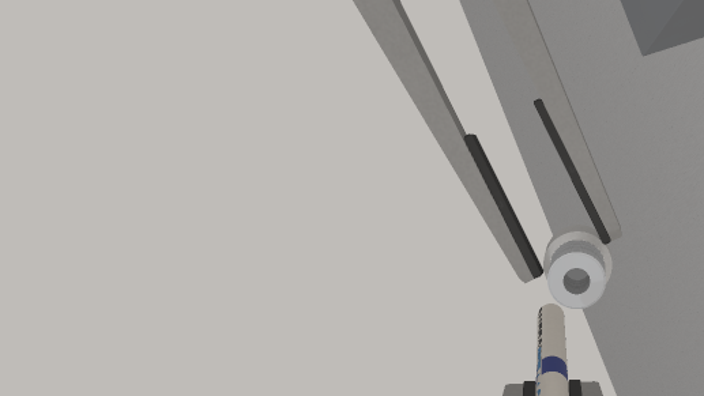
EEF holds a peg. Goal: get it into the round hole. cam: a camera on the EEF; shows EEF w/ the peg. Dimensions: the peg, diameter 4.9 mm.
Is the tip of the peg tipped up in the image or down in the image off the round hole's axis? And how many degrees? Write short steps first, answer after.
Tip at [550, 315]
30 mm back along its center line: [552, 380]
If it were straight, that would be at [542, 367]
The difference has a component of 13.3 px down in the image
At about 6.24 px/mm, that's 13.3 / 6.24 = 2.1 mm
Its tail end leans asin(2.1 / 30) = 4° that way, so its tip points up in the image
So: 4° up
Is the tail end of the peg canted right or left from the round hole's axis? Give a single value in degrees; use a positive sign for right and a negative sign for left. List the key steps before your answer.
Tip at [550, 315]
30 mm back along its center line: [552, 380]
If it were straight, that would be at [542, 367]
The difference has a component of 9.4 px right
At about 6.54 px/mm, that's 9.4 / 6.54 = 1.4 mm
Its tail end leans asin(1.4 / 30) = 3° that way, so its tip points left
So: 3
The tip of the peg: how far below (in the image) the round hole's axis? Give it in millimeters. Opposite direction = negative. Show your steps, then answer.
Tip at [550, 315], round hole at [576, 281]
Gap along the axis ≈ 7.0 mm
Pushed straight in, it lands at [552, 305]
Its miss has a component of 24.2 px down in the image
Scale that way ≈ 5.05 px/mm
Offset = 24.2 / 5.05 = 4.8 mm
So: 4.8
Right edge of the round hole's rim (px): [590, 281]
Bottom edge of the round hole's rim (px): [576, 294]
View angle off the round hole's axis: 13°
